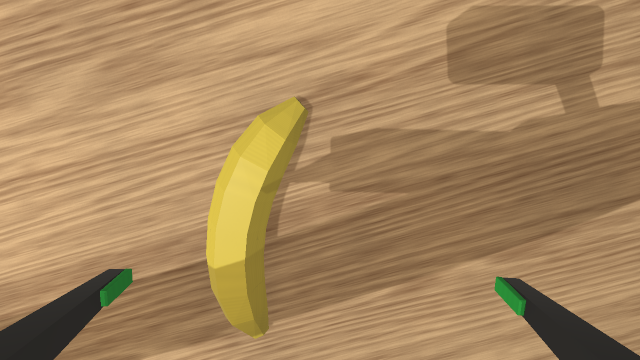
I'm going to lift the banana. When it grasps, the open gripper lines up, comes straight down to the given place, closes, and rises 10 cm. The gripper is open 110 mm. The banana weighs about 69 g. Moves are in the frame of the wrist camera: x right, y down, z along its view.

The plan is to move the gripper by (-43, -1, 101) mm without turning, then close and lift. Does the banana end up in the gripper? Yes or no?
Yes

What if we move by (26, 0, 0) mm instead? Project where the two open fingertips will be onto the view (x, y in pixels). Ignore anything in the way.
(218, 274) and (579, 283)

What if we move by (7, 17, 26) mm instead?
(186, 302) and (482, 309)
